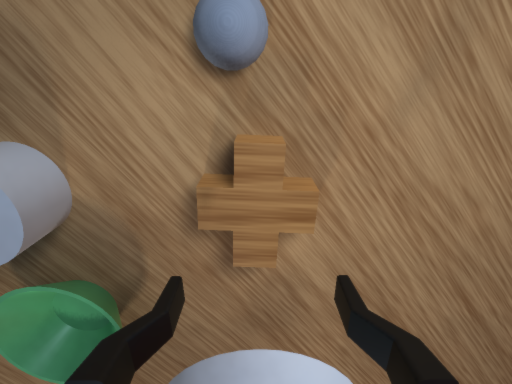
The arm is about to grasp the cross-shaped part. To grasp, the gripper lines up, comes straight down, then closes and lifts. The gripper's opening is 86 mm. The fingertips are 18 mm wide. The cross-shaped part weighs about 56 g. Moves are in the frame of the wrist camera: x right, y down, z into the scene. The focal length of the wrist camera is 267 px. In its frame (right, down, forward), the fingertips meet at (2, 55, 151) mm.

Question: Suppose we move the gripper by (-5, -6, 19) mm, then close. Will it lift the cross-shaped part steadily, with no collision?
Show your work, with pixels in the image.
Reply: Open fingertips: (183, 269) and (318, 268)
Their height above the table: 33 mm
Way in: clear.
Between the pads: nothing. They close 8 mm short of it.
Answer: No.
